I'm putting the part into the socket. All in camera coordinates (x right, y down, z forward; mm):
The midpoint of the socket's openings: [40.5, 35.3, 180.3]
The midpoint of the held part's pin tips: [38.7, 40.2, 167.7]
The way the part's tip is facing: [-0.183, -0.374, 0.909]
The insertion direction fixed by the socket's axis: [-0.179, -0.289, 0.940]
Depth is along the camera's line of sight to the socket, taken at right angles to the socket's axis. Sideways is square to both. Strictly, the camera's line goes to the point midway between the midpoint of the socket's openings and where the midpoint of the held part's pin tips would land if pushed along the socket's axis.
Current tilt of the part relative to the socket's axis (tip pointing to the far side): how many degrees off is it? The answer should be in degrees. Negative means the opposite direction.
-4
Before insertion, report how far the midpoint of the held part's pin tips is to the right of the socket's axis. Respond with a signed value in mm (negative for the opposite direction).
-3.9
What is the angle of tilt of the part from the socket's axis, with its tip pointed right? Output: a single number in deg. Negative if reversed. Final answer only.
3
